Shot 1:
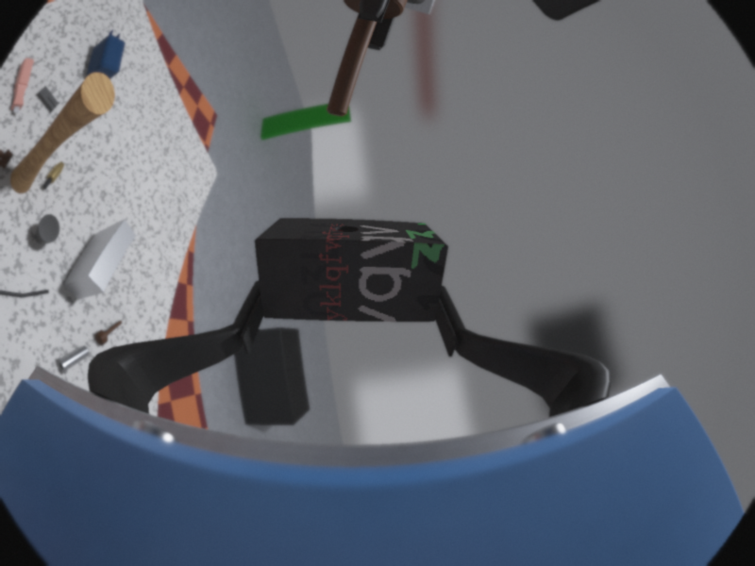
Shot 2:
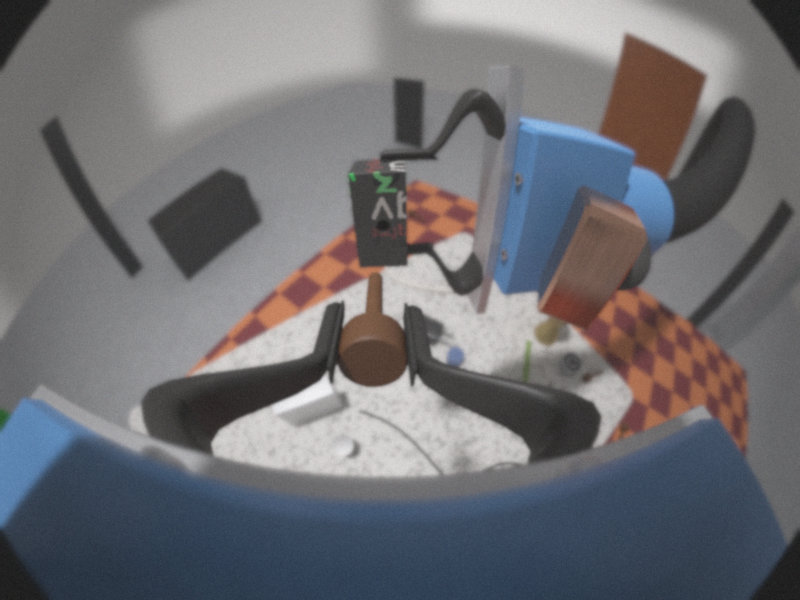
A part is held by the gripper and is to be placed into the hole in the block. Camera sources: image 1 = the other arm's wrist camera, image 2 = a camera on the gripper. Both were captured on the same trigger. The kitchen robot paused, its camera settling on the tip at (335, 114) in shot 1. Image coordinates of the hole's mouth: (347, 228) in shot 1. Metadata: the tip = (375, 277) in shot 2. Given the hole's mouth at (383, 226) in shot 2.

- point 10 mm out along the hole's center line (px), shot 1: (348, 184)
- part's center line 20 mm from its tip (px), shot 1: (360, 35)
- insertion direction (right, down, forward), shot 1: [-0.07, 0.90, 0.43]
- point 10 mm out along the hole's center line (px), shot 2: (382, 240)
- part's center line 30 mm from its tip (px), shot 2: (373, 340)
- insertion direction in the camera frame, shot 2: [-0.01, -0.68, 0.74]
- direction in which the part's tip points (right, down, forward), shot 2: [-0.05, -0.51, 0.86]
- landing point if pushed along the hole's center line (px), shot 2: (379, 235)
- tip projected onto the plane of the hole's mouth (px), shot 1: (331, 226)
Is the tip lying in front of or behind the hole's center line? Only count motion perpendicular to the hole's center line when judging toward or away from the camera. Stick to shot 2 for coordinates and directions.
behind
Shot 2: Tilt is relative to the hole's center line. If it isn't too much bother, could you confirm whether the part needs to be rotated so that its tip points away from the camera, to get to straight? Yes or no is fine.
No
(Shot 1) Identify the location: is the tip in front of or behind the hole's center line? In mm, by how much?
behind, 1.8 mm
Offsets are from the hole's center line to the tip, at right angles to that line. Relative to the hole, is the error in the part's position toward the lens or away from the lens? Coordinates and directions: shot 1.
Away from the lens
